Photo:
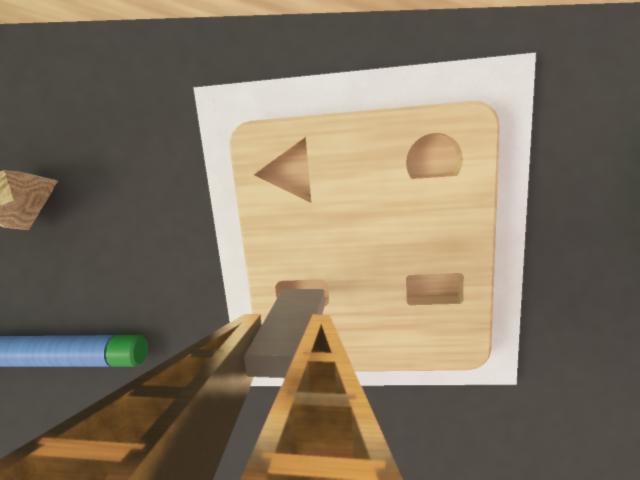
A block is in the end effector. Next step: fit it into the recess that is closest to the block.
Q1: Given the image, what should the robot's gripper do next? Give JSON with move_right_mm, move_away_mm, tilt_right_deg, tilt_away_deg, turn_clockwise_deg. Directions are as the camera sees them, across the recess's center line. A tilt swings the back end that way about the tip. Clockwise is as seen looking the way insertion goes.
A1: {"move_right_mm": -0.8, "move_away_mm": 2.7, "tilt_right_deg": 2, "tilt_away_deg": -2, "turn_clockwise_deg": -2}
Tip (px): (303, 297)
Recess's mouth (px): (302, 294)
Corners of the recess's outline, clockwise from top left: (274, 281), (327, 278), (329, 307), (277, 308)
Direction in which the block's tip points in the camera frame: [0.14, -0.29, 0.95]
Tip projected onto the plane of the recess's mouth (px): (306, 287)
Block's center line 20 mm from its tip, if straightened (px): (293, 327)
